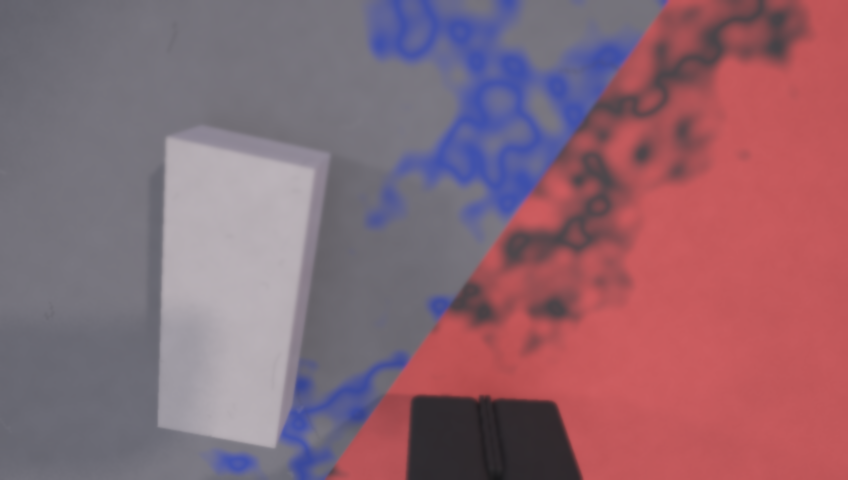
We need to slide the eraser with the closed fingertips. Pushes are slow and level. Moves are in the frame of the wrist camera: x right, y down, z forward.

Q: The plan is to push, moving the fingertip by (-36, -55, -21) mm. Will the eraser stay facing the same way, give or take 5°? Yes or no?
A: No

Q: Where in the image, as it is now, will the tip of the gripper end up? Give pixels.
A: (286, 149)

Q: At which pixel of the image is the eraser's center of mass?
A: (240, 295)

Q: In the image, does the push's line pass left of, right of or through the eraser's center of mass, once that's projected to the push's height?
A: Right of it
